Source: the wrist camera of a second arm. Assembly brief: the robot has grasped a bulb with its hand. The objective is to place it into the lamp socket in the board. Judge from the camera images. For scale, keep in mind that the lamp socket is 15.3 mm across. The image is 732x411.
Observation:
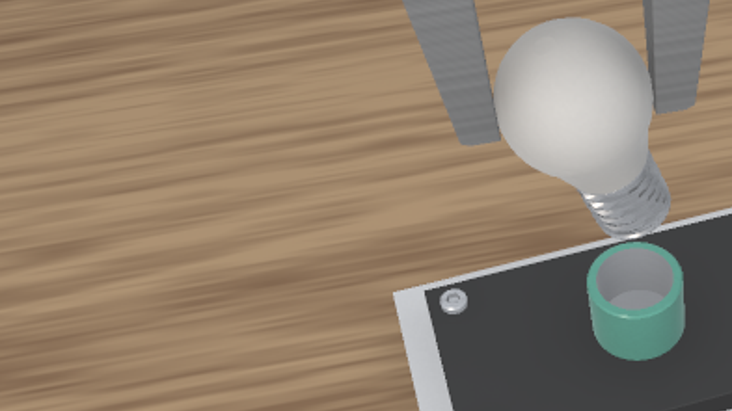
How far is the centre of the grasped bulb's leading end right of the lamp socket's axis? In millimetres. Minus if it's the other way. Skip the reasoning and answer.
1

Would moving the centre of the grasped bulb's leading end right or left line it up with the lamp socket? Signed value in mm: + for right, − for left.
-1

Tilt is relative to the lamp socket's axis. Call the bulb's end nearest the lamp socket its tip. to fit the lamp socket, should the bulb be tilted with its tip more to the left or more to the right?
left

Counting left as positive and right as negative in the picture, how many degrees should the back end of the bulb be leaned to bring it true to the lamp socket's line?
-15.8°

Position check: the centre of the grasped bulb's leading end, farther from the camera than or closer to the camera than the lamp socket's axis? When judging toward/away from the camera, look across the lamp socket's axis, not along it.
closer

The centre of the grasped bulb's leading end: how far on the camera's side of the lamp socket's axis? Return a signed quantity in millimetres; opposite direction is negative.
9

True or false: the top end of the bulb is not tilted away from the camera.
True

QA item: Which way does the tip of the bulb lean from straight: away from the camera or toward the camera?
The tip leans 1.7° away from the camera.
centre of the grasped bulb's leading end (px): (634, 209)
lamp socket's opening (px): (634, 278)
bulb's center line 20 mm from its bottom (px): (595, 137)
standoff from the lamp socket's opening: 31 mm
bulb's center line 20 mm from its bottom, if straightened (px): (628, 129)
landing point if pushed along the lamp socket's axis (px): (643, 313)
